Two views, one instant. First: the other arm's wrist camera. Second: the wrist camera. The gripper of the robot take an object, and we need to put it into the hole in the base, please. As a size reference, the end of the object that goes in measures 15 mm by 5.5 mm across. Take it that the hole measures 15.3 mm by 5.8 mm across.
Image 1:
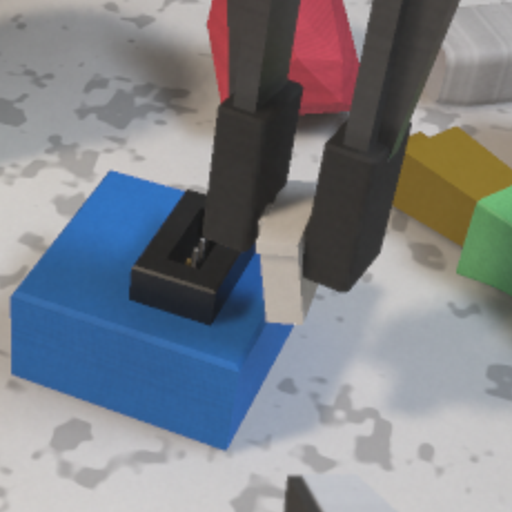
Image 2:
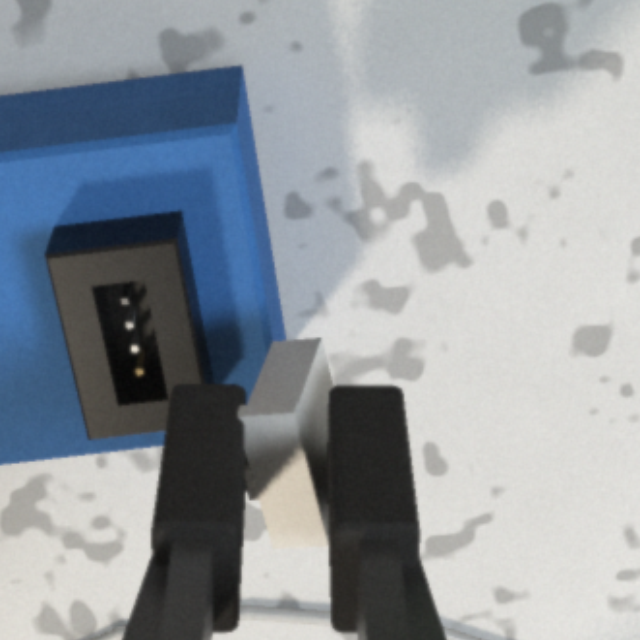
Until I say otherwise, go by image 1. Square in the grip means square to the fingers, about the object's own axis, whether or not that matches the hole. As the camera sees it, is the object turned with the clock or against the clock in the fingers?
against
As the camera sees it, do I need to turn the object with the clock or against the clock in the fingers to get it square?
with
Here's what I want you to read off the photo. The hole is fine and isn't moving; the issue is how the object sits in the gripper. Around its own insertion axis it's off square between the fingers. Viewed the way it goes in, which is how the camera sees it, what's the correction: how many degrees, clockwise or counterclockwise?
13 degrees clockwise
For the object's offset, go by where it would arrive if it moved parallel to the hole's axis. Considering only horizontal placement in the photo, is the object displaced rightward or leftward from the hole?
It's displaced rightward.
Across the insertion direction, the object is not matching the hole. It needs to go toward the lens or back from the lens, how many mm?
Back from the lens, 12.8 mm.
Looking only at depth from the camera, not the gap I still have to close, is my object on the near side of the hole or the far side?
It's on the near side.
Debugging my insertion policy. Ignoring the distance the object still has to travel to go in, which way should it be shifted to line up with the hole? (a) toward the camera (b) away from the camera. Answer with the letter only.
b
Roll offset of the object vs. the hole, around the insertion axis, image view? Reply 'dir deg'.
ccw 5
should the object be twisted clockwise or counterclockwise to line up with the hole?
clockwise
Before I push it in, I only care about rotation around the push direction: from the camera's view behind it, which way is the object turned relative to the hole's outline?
Counterclockwise
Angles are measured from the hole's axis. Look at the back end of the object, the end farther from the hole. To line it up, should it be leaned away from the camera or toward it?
Toward it
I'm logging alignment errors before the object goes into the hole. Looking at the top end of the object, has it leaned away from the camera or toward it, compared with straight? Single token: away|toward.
away
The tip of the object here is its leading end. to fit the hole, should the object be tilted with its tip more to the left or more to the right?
left
